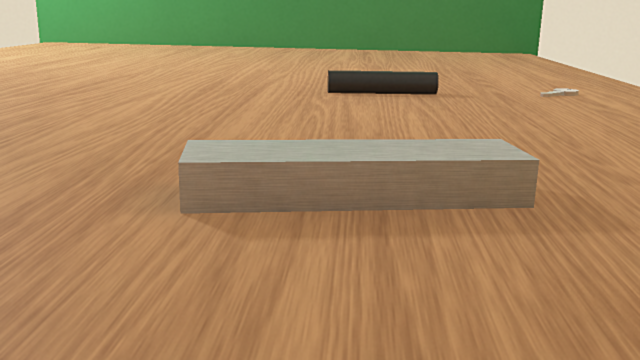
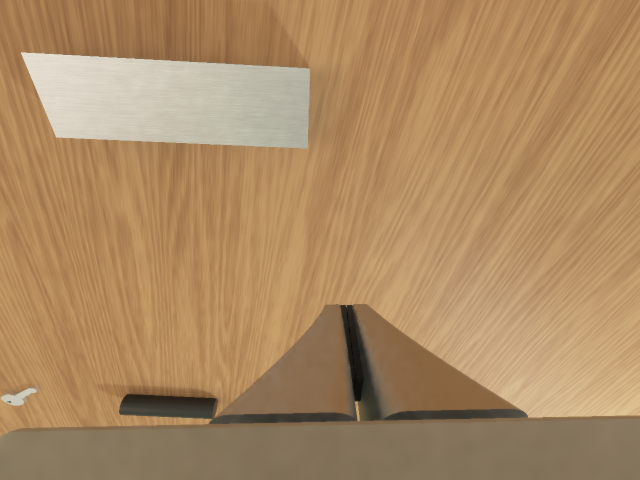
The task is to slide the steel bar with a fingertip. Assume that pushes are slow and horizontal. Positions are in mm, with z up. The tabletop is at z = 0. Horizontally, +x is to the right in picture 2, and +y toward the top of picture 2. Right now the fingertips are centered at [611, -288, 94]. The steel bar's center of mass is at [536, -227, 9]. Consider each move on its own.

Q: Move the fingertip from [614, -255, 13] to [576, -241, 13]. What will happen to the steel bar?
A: It slides along with almost no turn.

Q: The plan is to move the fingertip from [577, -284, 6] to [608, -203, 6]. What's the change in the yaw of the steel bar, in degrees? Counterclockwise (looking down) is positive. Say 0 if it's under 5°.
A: 34

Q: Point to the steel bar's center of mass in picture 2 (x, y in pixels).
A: [183, 102]

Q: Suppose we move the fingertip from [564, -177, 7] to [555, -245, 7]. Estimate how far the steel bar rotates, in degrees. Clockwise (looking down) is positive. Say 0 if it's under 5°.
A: 35

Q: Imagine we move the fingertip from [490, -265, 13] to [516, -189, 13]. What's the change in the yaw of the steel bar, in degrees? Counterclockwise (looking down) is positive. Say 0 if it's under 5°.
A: -49

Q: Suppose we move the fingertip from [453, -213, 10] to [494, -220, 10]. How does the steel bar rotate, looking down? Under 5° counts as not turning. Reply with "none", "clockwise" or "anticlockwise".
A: none

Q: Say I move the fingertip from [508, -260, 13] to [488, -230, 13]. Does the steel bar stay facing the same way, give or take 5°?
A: No.

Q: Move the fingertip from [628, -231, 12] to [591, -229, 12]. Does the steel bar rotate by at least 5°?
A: No

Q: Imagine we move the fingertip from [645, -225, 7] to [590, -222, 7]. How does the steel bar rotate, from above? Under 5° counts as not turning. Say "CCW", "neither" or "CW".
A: neither

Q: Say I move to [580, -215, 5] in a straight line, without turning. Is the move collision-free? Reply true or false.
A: false
